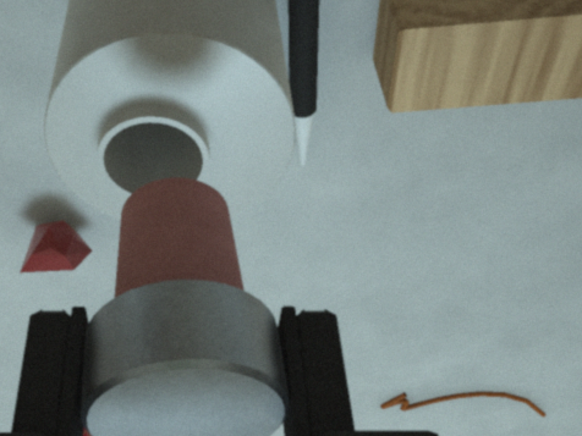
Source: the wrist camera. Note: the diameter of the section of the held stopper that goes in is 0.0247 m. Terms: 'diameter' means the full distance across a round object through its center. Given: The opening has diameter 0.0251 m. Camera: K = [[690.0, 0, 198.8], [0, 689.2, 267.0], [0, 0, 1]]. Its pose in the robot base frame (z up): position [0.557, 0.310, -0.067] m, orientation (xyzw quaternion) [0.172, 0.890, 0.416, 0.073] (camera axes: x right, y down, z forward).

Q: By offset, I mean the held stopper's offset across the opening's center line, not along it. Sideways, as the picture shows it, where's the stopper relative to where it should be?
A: Too far right

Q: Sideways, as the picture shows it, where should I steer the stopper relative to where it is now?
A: Further left

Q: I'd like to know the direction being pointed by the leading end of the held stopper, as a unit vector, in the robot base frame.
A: [0.05, -0.02, -1.00]

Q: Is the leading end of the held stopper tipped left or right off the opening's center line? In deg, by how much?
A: left, 3 deg

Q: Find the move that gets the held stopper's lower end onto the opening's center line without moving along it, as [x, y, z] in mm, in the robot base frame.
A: [10.3, 9.3, 0.0]

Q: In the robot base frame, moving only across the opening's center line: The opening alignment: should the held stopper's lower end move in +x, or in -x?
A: +x

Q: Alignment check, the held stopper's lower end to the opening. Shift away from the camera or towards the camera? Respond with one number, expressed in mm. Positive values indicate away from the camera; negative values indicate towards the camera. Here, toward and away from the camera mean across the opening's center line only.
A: +12.8

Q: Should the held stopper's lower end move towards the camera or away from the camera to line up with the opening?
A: away
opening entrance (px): [153, 162]
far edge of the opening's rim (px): [152, 197]
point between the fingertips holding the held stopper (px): [183, 322]
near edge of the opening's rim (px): [153, 122]
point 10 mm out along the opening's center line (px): [152, 189]
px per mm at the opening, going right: 4.0
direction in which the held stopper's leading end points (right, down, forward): [-0.06, -0.76, 0.64]
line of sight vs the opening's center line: 41 deg
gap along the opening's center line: 31.6 mm
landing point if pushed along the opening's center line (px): [176, 122]
